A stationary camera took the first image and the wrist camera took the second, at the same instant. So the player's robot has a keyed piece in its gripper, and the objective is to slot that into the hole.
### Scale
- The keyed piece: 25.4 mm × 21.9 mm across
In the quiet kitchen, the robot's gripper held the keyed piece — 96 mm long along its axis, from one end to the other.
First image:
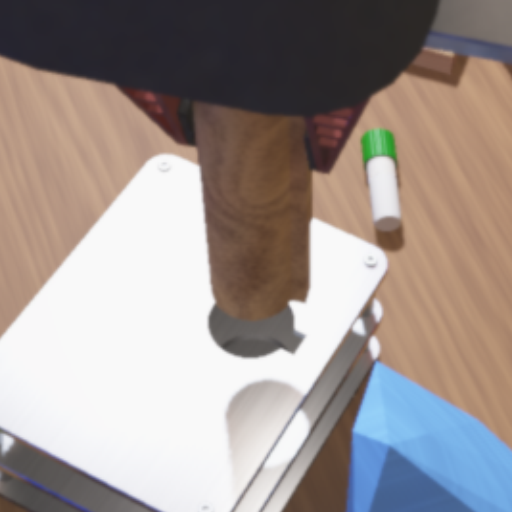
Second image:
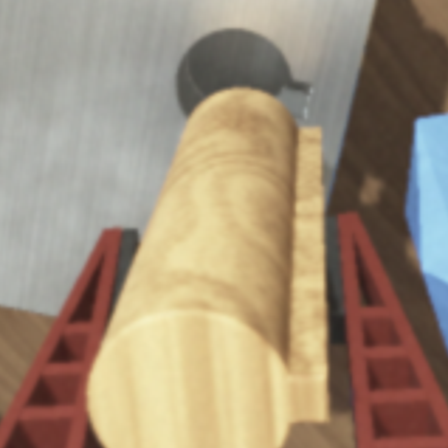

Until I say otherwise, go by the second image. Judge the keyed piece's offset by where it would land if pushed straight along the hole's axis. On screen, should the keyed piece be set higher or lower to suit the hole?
higher

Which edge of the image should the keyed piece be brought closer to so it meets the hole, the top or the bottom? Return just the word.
top

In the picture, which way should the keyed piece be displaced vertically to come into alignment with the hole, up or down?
Up

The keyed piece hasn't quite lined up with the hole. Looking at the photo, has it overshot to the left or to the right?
It has overshot to the right.

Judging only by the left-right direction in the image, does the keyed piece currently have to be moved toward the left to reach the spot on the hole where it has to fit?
Yes

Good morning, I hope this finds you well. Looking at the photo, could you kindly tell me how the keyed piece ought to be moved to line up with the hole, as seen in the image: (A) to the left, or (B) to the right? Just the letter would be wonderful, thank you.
A

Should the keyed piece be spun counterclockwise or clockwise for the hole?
Clockwise
